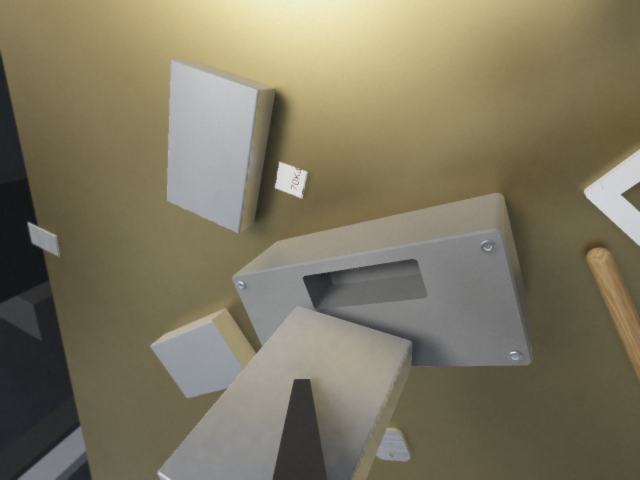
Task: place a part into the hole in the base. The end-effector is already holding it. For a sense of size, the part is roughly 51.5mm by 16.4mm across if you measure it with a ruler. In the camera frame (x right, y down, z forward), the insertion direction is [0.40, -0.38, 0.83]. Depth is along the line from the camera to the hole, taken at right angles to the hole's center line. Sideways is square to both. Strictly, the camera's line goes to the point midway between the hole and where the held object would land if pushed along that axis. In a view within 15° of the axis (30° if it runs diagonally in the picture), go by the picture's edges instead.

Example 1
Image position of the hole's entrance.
[360, 286]

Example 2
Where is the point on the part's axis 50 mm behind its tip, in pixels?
[285, 441]

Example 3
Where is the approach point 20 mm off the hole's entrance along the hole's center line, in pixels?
[344, 312]

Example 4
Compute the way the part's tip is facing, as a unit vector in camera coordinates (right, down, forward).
[0.48, -0.49, 0.73]

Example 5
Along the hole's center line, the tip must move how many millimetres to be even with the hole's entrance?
10.0 mm

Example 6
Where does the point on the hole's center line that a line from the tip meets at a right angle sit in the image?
[352, 298]

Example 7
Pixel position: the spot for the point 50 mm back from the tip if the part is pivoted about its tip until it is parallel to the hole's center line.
[296, 432]

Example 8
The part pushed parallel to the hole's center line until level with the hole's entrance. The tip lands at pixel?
[358, 322]

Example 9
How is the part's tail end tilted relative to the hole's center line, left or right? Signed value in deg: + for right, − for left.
-1

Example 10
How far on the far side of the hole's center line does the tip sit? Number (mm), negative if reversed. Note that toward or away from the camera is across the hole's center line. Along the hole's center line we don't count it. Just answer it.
16.8

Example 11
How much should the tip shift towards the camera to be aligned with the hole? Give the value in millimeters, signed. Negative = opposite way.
16.8

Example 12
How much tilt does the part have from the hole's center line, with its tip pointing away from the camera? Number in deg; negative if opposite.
-10

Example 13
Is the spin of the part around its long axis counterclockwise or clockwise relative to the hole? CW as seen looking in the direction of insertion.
clockwise

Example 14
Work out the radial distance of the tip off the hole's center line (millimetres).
18.3 mm
